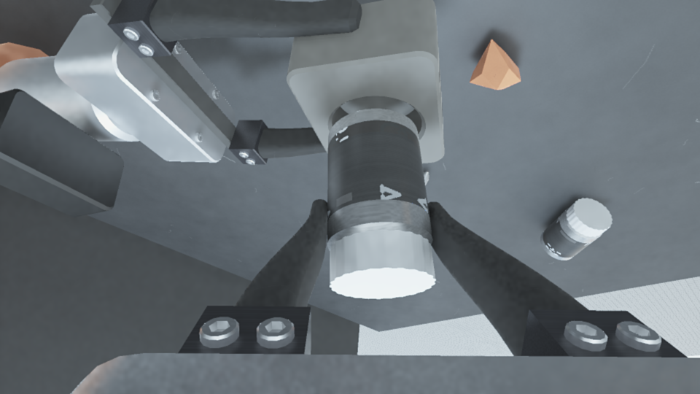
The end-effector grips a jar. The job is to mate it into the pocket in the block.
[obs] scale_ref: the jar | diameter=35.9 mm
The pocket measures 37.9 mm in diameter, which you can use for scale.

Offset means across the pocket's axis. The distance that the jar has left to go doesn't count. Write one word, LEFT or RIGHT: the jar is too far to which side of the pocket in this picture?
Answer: LEFT

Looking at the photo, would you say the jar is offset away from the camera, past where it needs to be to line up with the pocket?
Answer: No

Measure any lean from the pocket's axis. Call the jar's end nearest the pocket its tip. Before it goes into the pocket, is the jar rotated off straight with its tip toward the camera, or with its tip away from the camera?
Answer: It's rotated with its tip away from the camera.

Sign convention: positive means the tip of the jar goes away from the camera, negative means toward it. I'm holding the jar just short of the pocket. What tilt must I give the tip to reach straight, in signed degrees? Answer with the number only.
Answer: -4

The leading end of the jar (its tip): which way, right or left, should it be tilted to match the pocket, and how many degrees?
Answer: Right, 5°

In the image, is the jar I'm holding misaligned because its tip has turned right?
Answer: No
